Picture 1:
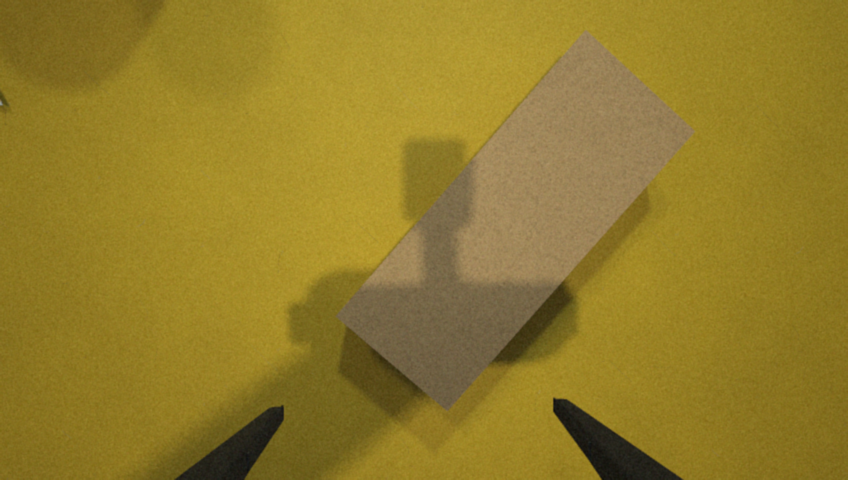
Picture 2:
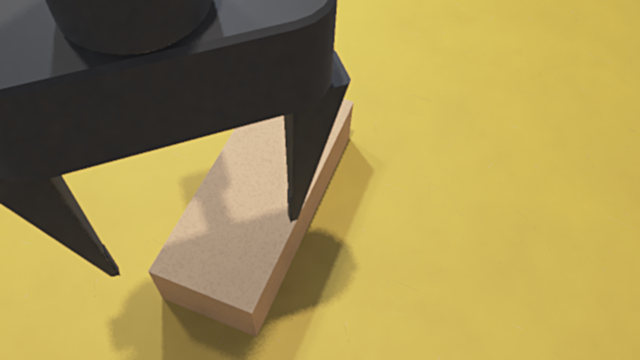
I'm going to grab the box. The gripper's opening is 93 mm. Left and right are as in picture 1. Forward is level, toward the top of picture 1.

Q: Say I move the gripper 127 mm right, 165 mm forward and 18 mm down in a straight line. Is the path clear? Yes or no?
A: Yes
